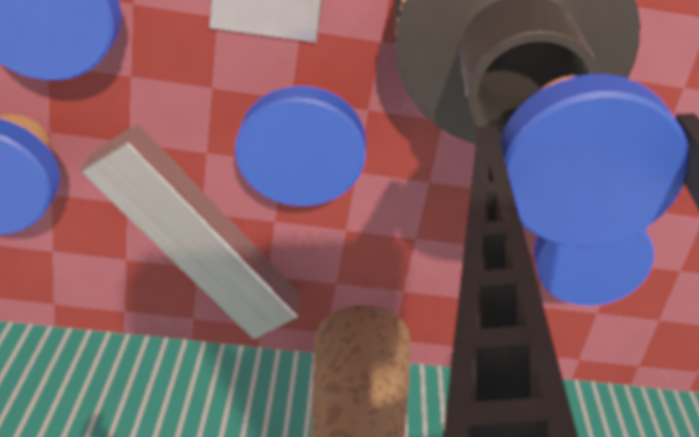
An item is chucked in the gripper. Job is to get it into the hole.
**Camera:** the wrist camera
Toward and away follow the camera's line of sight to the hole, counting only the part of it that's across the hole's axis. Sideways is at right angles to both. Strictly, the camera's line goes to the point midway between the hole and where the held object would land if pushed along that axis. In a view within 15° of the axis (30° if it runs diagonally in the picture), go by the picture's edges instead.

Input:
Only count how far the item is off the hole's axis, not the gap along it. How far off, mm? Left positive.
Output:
-6.7 mm

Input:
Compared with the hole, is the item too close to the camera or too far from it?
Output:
Too far
